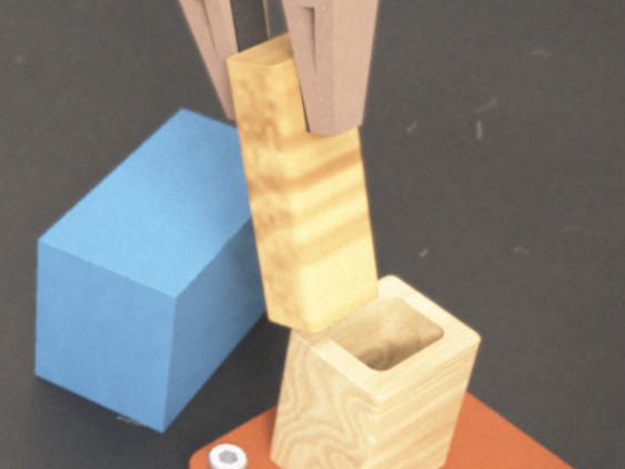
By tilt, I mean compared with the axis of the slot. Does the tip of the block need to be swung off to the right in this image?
No.

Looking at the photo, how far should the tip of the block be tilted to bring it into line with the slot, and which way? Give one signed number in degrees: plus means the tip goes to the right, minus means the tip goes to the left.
-17°

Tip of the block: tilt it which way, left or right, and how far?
17° to the left

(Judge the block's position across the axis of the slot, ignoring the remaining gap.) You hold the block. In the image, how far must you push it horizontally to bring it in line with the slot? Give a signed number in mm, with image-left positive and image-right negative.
-10.0 mm

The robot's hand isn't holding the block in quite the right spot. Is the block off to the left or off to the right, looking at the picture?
It's off to the left.

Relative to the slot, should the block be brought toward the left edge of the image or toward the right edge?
It should be brought toward the right edge.

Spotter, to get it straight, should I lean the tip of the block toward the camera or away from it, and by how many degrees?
Away from the camera, 12°

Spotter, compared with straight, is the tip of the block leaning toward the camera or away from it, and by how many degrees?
Toward the camera, 12°
